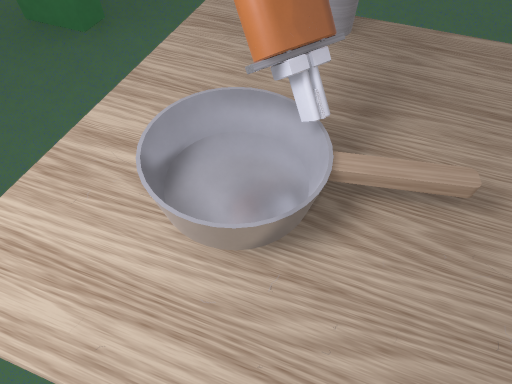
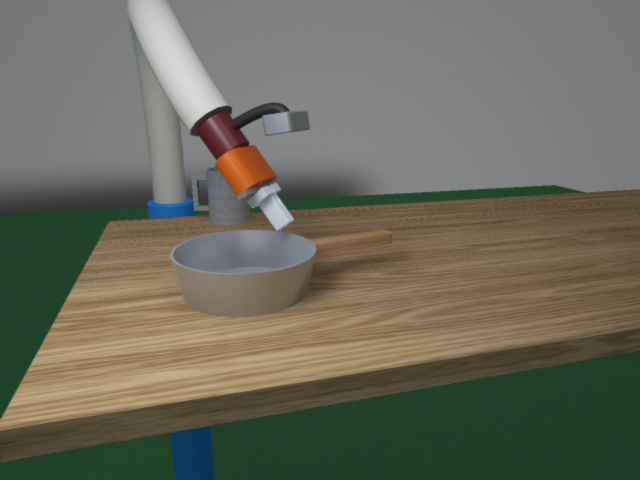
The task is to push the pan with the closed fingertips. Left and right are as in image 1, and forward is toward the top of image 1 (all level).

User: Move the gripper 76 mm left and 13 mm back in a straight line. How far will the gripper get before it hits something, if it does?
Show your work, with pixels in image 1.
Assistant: Path of the gripper's tip: [316, 119] to [227, 127]
Height above the table: 64 mm to 64 mm
Nothing is in the way.
Answer: All the way
